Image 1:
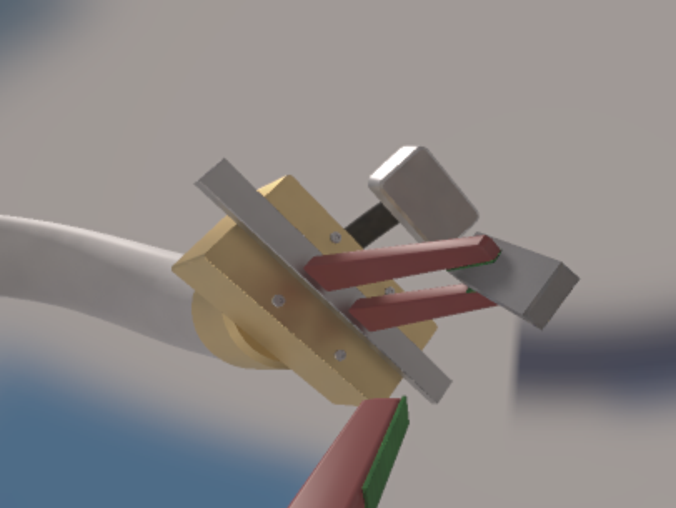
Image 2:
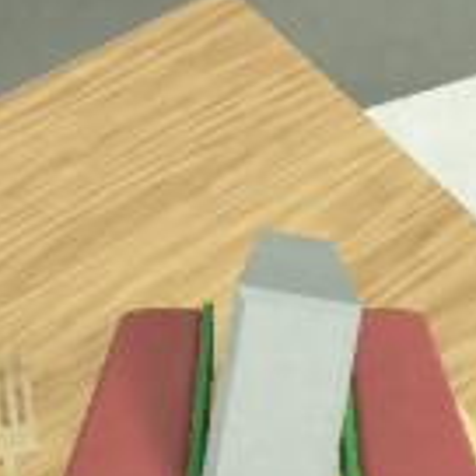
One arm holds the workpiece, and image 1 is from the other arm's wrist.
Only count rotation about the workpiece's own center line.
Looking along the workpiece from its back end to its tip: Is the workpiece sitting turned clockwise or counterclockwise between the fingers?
Clockwise
